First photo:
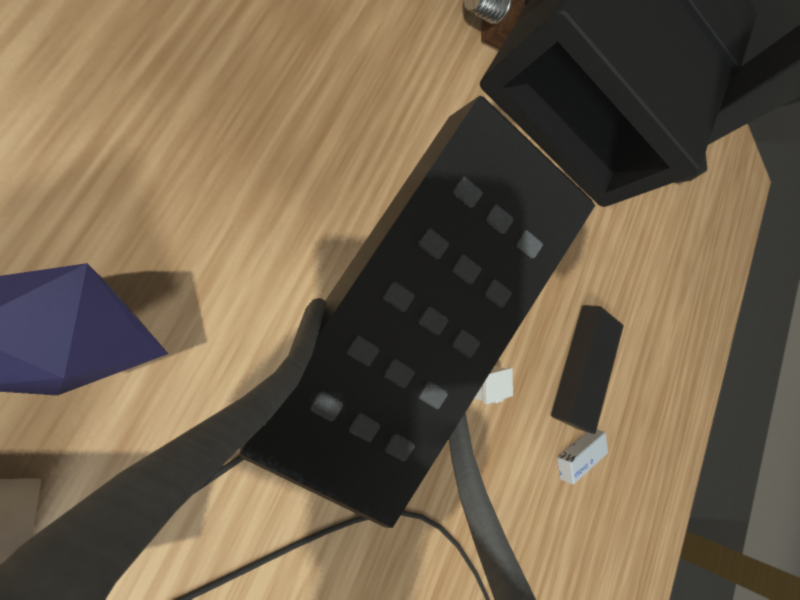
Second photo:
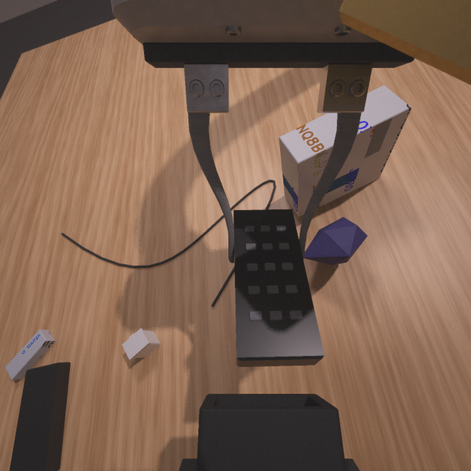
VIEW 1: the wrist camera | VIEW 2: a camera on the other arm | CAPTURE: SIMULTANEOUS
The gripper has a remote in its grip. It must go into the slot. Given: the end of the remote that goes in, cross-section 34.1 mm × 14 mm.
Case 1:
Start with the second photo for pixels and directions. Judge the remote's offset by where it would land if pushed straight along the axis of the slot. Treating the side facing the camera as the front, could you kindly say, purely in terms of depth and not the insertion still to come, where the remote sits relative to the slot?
Behind it
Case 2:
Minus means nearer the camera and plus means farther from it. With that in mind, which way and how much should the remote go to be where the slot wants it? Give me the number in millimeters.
-7.0 mm
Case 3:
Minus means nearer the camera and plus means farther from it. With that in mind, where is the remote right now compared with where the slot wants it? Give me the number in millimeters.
+7.0 mm
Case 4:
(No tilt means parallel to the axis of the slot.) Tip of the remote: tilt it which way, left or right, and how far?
3° to the left
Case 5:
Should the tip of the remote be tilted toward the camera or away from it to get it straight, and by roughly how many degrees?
Away from the camera, 15°
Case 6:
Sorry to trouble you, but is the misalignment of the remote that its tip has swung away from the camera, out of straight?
No
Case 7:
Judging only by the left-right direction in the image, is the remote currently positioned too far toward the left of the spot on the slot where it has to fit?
No
